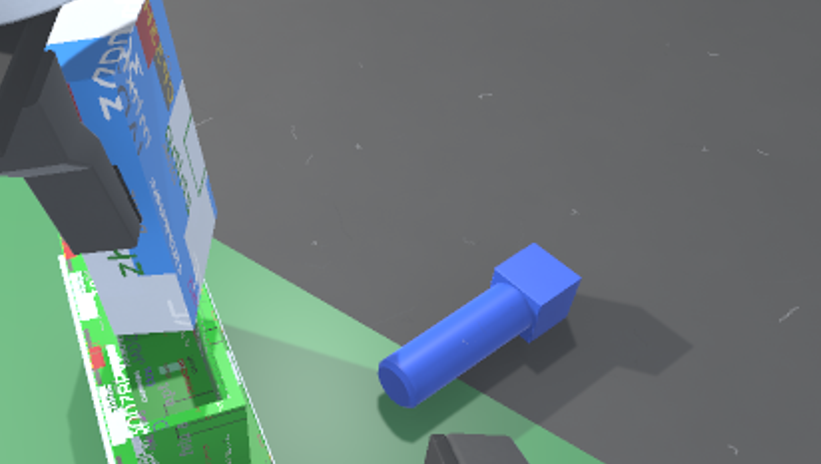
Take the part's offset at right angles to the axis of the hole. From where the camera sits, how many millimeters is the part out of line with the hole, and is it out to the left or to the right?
5.2 mm, to the right

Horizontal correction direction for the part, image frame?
left

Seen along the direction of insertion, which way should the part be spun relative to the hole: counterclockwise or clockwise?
It should be spun counterclockwise.

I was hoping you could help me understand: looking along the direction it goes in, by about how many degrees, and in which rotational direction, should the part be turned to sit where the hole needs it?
22° counterclockwise

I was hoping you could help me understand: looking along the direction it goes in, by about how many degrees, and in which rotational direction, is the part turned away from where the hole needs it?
22° clockwise

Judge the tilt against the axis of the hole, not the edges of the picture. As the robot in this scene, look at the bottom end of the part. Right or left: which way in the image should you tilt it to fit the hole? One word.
left

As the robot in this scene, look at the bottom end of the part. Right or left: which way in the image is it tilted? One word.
right

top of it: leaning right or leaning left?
left

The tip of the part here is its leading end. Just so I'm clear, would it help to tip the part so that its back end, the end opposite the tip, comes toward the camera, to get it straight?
Yes
